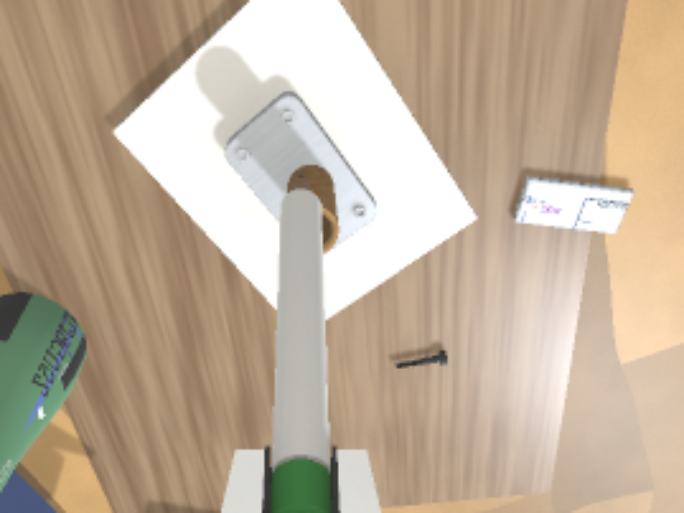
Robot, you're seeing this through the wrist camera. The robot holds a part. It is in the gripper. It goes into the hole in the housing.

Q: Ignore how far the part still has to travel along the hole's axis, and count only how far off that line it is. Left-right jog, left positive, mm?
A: -2.7 mm
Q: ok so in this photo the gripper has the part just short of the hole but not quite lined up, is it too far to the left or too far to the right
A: too far to the left
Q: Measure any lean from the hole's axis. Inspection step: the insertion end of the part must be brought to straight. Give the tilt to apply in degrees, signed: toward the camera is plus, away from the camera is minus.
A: -9°
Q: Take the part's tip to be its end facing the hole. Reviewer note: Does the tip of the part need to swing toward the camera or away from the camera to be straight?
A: The tip needs to swing 9° away from the camera.
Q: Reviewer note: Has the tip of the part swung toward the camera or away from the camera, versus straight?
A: The tip has swung 9° toward the camera.
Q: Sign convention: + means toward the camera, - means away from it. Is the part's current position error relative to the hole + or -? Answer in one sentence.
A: The error is +.
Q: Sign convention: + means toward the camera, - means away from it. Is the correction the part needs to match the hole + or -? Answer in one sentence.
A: The correction is -.
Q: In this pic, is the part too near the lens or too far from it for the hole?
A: Too near
